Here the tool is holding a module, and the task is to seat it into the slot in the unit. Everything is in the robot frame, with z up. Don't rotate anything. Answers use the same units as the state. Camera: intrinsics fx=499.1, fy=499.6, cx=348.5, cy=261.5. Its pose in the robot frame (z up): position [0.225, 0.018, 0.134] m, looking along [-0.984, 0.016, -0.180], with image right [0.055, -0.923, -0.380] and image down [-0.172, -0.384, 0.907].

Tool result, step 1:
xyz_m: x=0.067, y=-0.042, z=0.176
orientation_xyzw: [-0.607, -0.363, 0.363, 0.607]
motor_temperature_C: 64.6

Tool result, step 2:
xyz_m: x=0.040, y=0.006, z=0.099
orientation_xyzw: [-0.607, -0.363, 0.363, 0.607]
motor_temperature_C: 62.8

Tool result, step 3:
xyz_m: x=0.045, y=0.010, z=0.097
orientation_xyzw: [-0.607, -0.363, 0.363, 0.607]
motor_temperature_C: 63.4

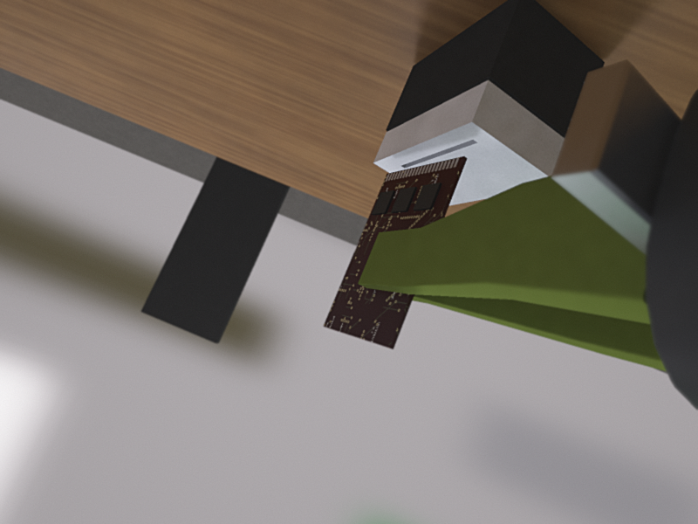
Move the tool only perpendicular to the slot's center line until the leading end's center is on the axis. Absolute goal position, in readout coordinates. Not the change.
x=0.046, y=0.007, z=0.097
